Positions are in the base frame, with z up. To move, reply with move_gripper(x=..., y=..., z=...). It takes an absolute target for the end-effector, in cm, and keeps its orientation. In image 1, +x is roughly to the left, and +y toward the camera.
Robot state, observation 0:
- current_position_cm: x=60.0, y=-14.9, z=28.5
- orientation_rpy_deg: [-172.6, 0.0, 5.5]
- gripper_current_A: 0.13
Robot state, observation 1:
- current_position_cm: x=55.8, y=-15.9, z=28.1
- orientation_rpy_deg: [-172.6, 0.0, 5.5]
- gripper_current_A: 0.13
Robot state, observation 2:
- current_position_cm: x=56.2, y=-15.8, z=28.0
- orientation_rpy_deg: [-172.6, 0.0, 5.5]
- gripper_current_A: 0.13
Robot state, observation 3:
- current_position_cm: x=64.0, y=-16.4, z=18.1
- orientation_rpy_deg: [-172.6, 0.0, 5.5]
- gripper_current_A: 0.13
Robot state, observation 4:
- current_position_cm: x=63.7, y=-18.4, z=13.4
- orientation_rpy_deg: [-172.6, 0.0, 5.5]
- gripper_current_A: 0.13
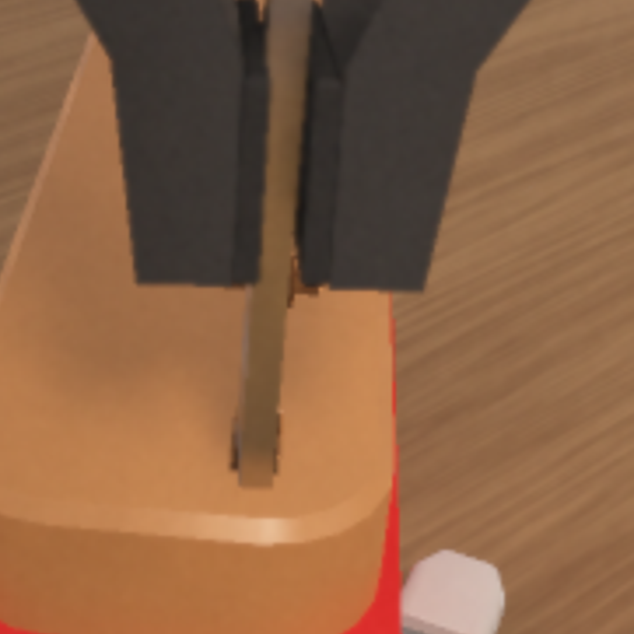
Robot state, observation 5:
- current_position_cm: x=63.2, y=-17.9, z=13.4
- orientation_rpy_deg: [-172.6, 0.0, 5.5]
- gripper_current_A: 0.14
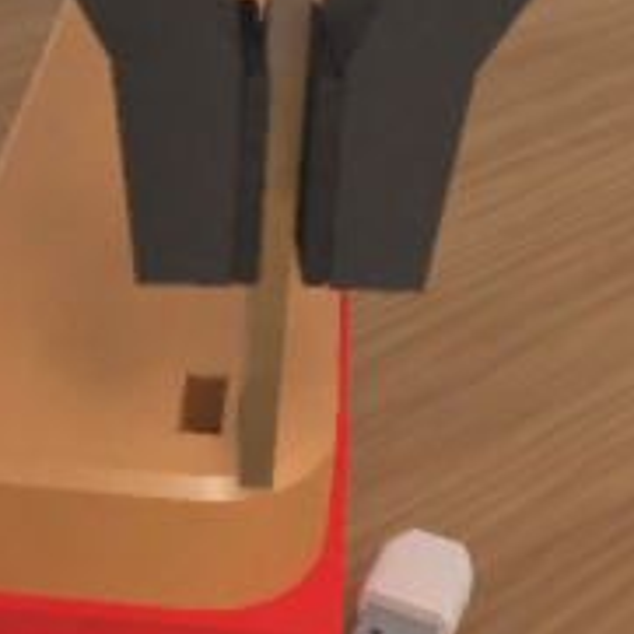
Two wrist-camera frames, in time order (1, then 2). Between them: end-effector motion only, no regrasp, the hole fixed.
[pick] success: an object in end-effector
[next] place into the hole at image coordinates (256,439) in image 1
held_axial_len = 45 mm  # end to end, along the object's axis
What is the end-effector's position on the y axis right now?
-17.9 cm
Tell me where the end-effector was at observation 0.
x=60.0, y=-14.9, z=28.5
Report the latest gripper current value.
0.14 A
